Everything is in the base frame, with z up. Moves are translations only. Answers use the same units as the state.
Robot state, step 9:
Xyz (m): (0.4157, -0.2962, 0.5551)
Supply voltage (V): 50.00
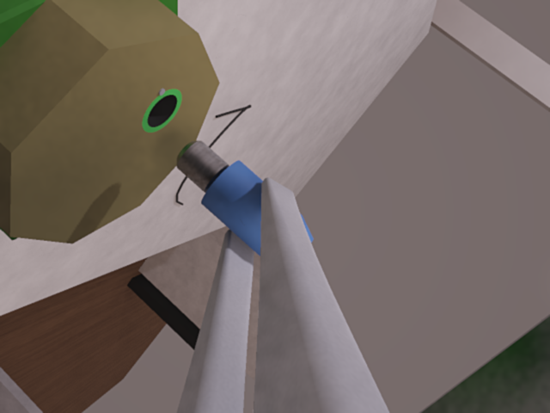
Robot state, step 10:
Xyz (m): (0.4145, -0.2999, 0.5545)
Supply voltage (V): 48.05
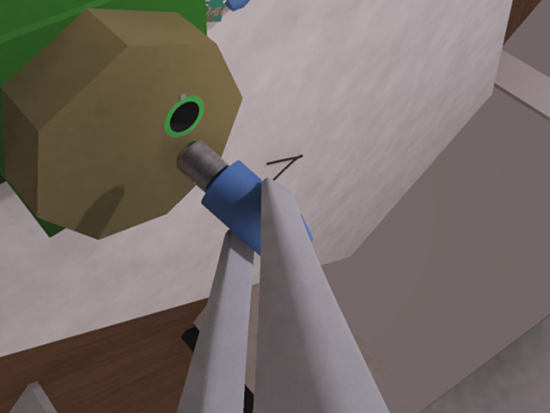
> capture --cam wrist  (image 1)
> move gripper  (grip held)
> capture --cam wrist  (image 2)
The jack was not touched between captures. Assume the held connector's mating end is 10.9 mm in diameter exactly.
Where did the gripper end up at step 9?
(0.4157, -0.2962, 0.5551)
